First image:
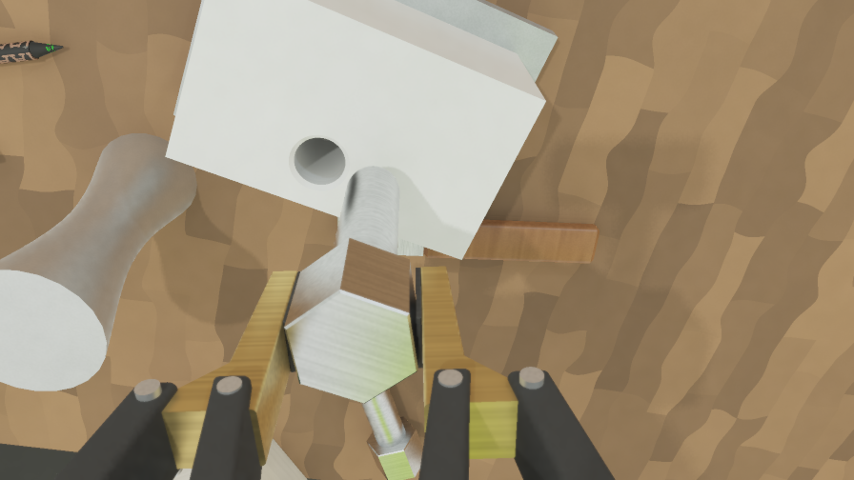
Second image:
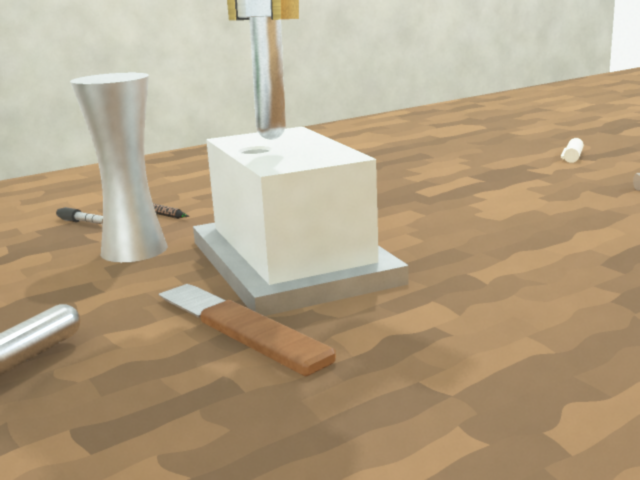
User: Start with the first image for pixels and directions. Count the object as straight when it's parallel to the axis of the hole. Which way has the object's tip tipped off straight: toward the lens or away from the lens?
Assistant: Away from the lens, by 2°.
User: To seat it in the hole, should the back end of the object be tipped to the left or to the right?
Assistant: right
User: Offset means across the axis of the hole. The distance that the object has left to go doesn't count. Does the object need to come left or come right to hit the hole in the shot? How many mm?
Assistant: Left, 19.8 mm
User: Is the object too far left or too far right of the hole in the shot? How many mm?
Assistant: Right, 19.8 mm
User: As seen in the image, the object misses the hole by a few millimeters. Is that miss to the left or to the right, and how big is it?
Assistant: To the right, 19.8 mm
